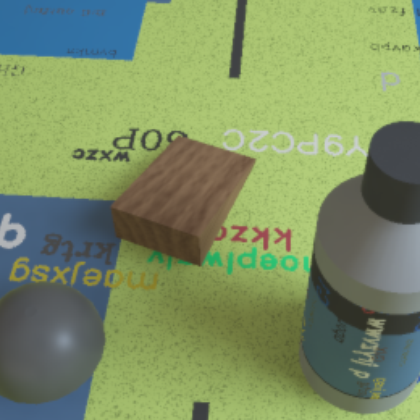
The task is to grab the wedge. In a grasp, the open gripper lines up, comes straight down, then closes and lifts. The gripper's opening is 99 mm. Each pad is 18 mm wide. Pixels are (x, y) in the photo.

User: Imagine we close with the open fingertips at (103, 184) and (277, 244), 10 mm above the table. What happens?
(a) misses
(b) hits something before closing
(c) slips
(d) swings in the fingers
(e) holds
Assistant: e
